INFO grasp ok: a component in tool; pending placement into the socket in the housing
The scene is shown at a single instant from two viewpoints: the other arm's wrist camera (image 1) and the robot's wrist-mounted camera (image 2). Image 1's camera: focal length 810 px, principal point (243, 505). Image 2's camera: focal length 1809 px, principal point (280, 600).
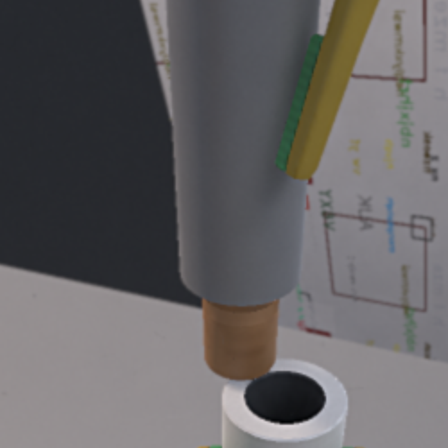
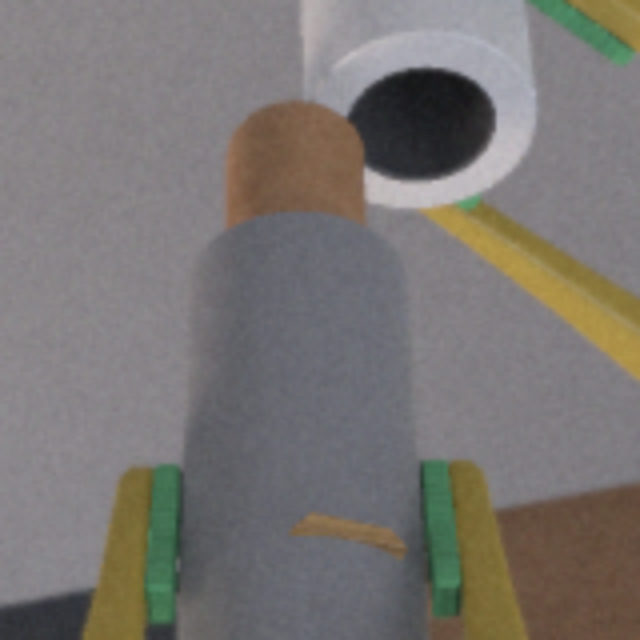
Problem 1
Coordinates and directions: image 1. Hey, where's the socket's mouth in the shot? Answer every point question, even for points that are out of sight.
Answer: (284, 396)
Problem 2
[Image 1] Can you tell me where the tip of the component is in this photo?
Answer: (240, 358)
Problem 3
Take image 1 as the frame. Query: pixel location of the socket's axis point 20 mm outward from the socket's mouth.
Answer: (290, 307)
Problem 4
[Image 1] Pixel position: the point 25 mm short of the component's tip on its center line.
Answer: (241, 242)
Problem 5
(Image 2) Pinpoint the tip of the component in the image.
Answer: (295, 151)
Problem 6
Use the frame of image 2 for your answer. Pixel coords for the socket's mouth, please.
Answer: (420, 126)
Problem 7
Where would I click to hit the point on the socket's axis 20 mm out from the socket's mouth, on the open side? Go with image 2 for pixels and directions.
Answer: (431, 270)
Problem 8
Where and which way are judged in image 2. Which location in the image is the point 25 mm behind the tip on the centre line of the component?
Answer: (298, 334)
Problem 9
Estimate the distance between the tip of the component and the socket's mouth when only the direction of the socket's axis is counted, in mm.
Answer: 1
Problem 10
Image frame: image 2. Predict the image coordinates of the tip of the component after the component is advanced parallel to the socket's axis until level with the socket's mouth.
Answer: (295, 143)
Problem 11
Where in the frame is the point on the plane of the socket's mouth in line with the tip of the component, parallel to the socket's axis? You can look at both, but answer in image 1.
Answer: (240, 363)
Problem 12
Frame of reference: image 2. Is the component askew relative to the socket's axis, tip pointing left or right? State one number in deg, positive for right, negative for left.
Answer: 0
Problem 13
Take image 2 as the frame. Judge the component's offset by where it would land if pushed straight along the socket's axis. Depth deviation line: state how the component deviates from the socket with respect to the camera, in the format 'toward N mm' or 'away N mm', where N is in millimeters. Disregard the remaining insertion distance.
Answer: away 1 mm
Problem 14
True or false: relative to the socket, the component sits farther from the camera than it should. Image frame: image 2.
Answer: True
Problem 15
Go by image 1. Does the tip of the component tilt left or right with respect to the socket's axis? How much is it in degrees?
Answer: 0°
